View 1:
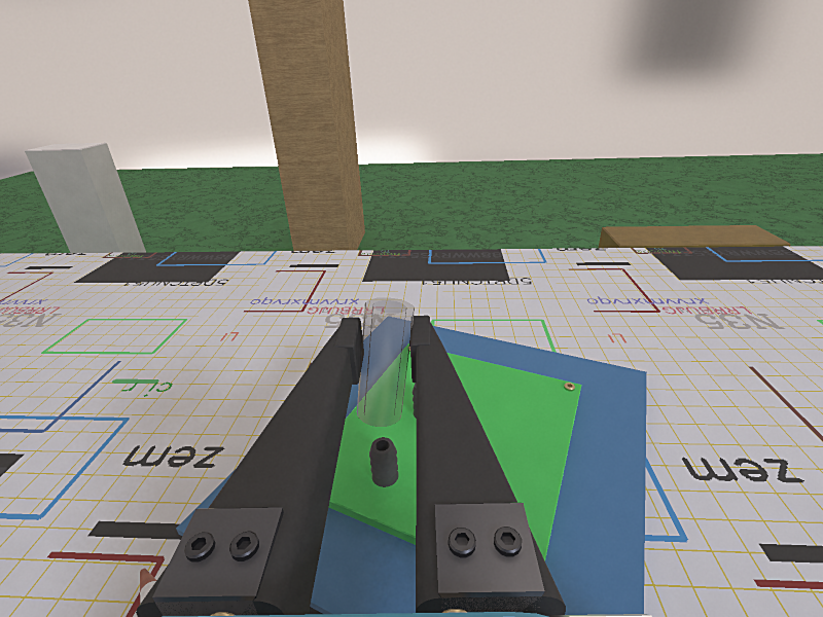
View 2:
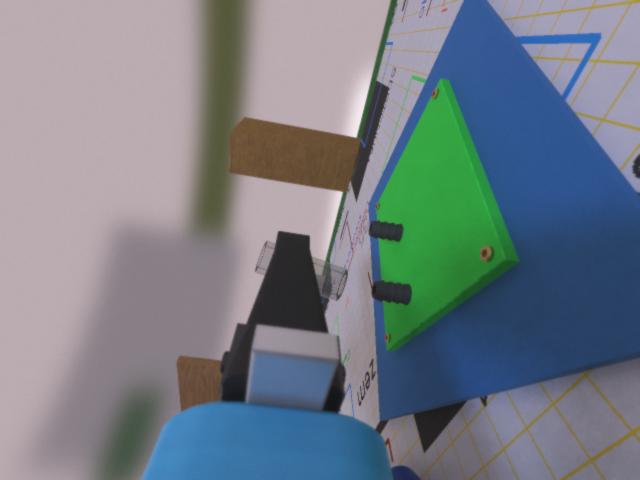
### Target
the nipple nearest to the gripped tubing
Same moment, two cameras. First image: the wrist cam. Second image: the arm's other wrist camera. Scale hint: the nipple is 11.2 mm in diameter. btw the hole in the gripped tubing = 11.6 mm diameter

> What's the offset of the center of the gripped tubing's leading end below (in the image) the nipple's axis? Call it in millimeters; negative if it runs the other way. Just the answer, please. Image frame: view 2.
-0.1
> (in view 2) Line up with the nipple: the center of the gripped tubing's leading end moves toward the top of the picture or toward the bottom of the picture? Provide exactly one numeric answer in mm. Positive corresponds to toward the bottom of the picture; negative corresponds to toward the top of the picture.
+0.1
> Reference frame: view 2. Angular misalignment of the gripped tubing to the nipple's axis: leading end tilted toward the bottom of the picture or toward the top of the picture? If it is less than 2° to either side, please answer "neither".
Down
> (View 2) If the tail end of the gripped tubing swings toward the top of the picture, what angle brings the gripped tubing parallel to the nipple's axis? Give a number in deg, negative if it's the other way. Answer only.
-11
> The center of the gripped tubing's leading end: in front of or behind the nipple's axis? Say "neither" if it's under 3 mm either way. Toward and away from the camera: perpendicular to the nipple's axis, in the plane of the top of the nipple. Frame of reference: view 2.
neither
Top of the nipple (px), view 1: [382, 445]
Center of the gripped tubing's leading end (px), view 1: [379, 413]
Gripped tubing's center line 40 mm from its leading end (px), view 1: [388, 316]
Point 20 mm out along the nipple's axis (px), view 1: [378, 407]
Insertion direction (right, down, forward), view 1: [0.03, 0.87, 0.49]
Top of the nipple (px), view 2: [374, 289]
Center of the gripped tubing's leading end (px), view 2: [342, 285]
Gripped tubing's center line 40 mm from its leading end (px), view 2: [268, 258]
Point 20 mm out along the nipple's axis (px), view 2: [336, 284]
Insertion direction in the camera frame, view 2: [0.99, 0.15, 0.08]
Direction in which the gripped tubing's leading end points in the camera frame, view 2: [0.94, 0.34, 0.03]
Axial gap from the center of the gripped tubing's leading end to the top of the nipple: 17.0 mm
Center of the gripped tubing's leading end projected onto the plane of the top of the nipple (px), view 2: [374, 289]
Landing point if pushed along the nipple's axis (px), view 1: [382, 445]
